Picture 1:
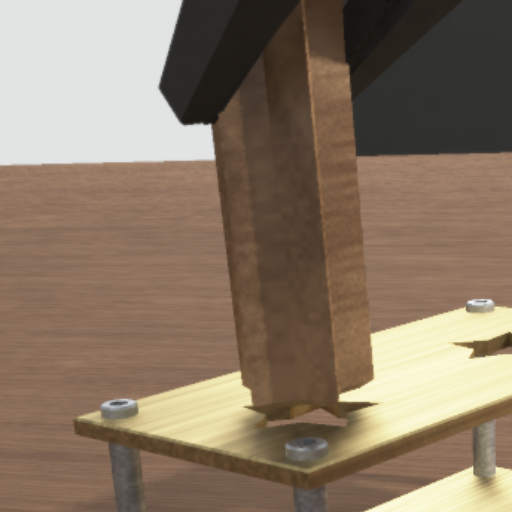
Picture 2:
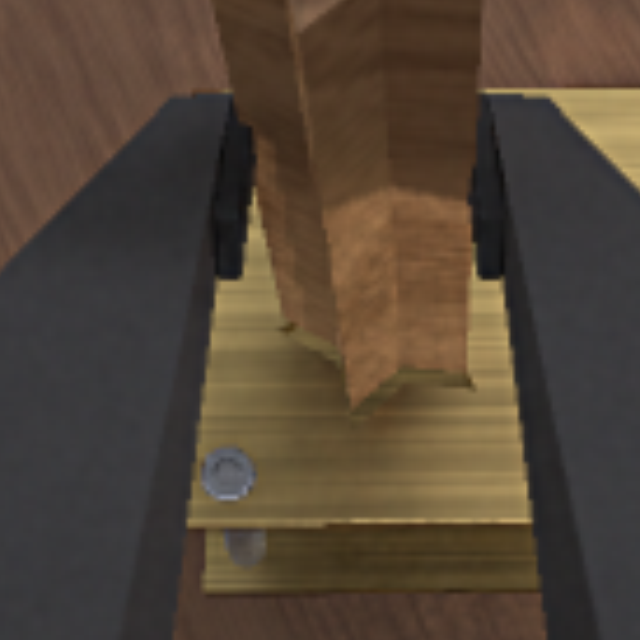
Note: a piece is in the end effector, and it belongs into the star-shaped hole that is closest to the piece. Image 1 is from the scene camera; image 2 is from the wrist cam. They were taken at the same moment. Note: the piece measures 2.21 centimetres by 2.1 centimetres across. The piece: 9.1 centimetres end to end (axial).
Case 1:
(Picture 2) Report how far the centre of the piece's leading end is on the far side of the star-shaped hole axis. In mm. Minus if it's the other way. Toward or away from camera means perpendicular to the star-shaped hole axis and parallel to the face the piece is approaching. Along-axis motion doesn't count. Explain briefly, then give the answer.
Picture 2: bottom at [383, 319], star-shaped hole at [386, 329]
Picture 1: bottom at [305, 395], star-shaped hole at [308, 410]
Let g be the gap along the axis, d the offset away from picture 2's camera, and s the offset to the right in picture 2
s ≈ -0.3 mm
In picture 2 it looks 1.1 mm out along the axis: 0.33 g + 0.94 d = 1.1
In picture 1 it looks 2.5 mm out along the axis: 0.97 g + 0.19 d + 0.17 s = 2.5
Solving: g = 2.6 mm, d = 0.3 mm
=> +0.3

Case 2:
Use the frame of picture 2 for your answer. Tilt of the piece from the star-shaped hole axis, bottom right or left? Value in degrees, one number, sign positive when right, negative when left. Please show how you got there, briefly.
Bottom at [383, 319]
50 mm back along its center line: [368, 135]
If it were straight, that would be at [390, 136]
The difference has a component of 21.5 px left
At about 10.96 px/mm, that's 21.5 / 10.96 = 2.0 mm
Its back end leans asin(2.0 / 50) = 2° that way, so its bottom points right
=> +2

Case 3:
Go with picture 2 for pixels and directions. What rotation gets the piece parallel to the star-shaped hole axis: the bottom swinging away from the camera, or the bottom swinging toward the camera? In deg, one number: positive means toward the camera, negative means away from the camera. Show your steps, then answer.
Bottom at [383, 319]
50 mm back along its center line: [368, 135]
If it were straight, that would be at [390, 136]
The difference has a component of 0.3 px away from the camera
At about 9.92 px/mm, that's 0.3 / 9.92 = 0.0 mm
Its back end leans asin(0.0 / 50) = 0° that way
=> 0
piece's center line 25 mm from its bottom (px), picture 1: [289, 240]
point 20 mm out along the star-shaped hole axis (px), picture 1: [300, 288]
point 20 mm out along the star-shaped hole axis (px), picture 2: [388, 267]
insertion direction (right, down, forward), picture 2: [0.00, 0.43, 0.90]
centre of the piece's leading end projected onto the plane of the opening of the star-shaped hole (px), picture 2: [383, 327]
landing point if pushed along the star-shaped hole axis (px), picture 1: [306, 410]

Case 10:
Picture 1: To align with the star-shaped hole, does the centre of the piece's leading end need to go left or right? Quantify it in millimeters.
right, 0.4 mm
